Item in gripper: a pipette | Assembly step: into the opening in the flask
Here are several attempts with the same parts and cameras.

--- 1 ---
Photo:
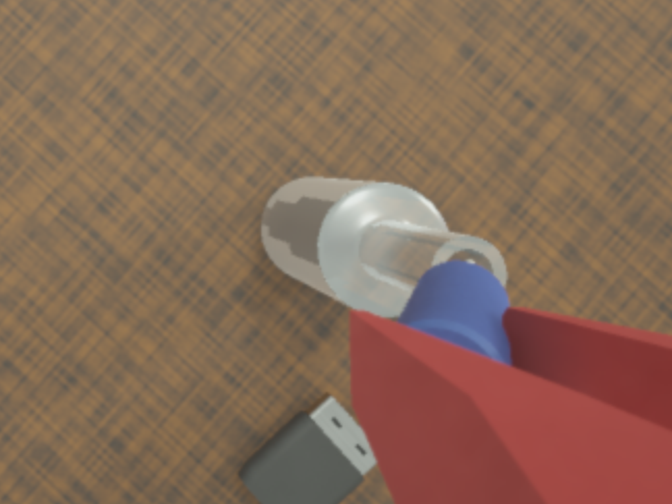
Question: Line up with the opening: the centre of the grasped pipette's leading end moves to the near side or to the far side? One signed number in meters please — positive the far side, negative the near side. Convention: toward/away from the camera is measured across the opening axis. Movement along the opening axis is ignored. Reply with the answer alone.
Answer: 0.0007
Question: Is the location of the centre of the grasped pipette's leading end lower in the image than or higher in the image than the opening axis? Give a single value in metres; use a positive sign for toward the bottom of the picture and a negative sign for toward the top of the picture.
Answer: -0.0024
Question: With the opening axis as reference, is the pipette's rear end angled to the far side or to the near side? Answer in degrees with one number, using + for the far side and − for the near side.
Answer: -28
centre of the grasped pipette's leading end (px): (469, 264)
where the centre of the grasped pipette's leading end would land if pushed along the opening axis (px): (468, 264)

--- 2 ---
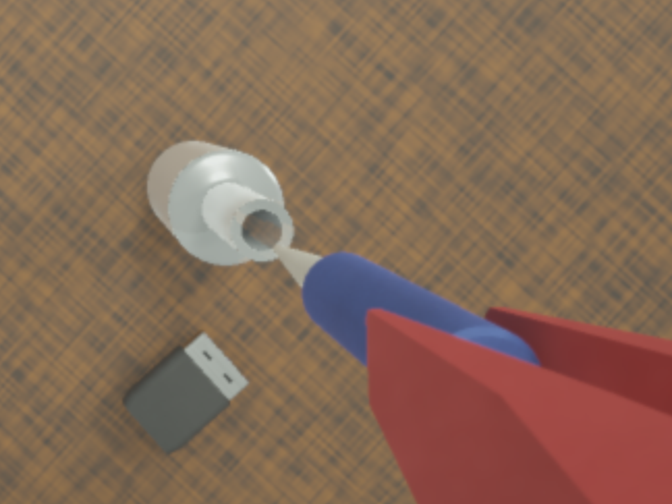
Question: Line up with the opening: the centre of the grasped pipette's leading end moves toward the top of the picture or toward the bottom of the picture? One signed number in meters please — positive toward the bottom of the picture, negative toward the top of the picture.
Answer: -0.0006
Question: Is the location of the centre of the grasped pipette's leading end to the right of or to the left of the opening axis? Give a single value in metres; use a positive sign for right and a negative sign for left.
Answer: -0.0029
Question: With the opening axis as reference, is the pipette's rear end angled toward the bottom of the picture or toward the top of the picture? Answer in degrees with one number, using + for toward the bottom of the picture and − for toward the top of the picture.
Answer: 0
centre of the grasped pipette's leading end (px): (277, 249)
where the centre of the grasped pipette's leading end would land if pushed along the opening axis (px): (252, 232)

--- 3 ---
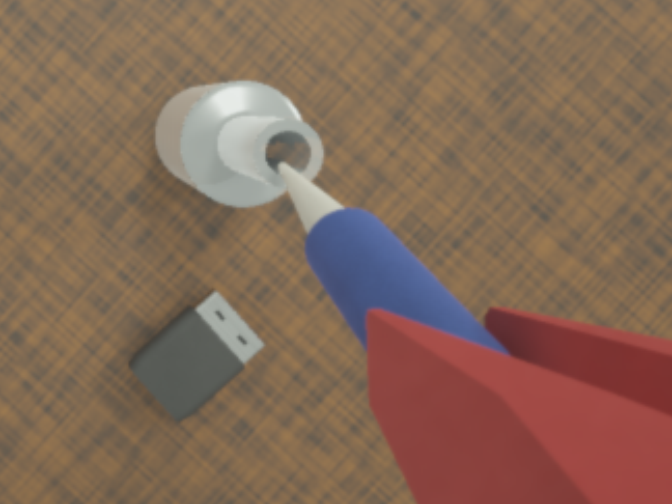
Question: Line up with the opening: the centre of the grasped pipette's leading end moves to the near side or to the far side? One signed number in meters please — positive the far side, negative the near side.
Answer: 0.0022
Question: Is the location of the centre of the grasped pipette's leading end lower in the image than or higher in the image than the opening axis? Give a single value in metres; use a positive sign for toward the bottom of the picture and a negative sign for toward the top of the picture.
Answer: 0.0037
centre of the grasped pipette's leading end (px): (282, 166)
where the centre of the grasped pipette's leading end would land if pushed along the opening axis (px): (276, 165)

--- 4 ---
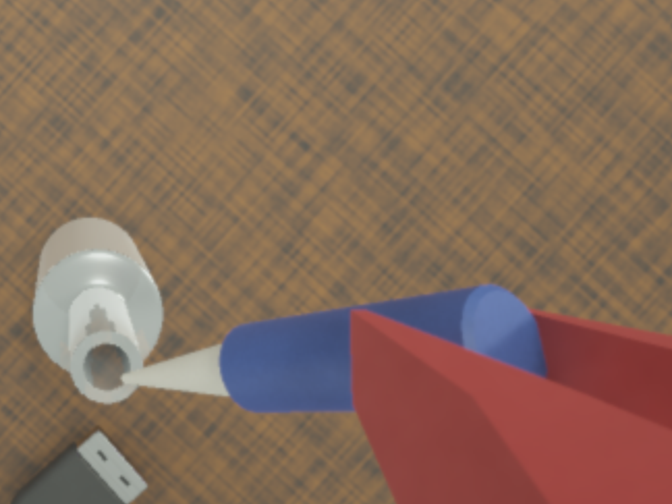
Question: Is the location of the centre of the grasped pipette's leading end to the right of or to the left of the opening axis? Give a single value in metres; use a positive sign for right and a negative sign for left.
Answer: 0.0041
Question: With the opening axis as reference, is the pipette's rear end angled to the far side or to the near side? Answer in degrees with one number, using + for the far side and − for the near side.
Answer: -16
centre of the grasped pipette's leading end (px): (125, 378)
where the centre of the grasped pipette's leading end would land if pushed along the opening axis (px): (122, 365)

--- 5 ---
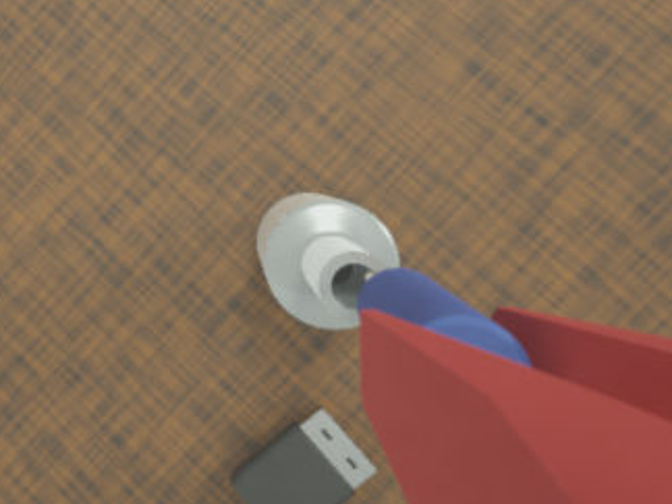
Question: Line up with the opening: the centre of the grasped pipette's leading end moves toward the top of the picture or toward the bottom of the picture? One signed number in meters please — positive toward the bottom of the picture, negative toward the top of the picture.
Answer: 0.0030
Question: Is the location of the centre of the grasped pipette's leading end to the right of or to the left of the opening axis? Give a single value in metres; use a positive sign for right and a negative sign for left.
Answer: 0.0033
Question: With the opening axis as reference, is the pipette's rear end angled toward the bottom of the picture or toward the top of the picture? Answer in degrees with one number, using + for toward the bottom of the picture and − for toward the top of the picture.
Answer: 0
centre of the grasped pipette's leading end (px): (370, 277)
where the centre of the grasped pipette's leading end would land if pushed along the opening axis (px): (368, 275)
